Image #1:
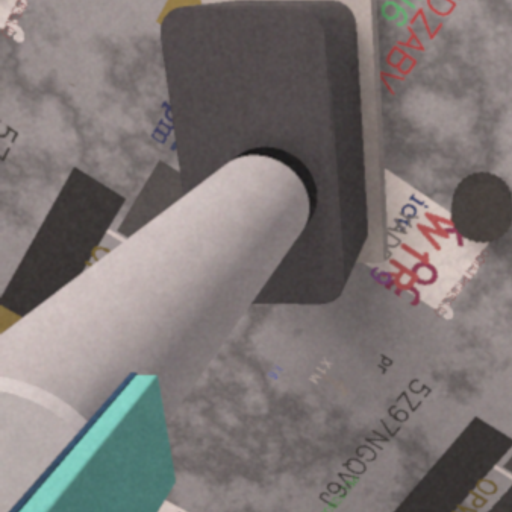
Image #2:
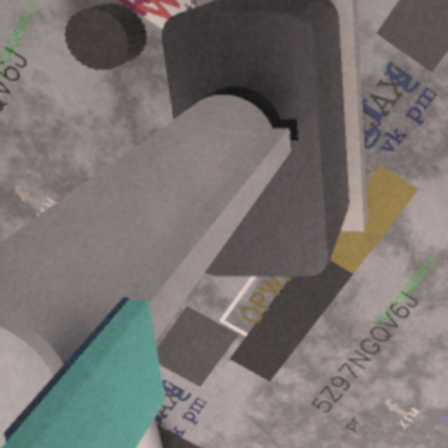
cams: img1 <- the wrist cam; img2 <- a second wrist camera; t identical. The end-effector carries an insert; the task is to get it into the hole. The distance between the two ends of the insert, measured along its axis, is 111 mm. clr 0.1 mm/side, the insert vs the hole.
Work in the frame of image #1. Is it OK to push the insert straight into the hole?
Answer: Yes. It's lined up and straight, so slide it straight in.
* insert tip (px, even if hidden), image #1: (260, 202)
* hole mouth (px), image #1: (269, 193)
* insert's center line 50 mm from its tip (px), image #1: (189, 276)
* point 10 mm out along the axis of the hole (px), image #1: (259, 203)
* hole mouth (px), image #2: (238, 129)
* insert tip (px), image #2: (229, 138)
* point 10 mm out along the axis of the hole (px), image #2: (227, 140)
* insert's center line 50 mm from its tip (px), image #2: (157, 208)
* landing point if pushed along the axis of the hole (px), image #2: (238, 129)
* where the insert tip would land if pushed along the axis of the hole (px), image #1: (269, 193)
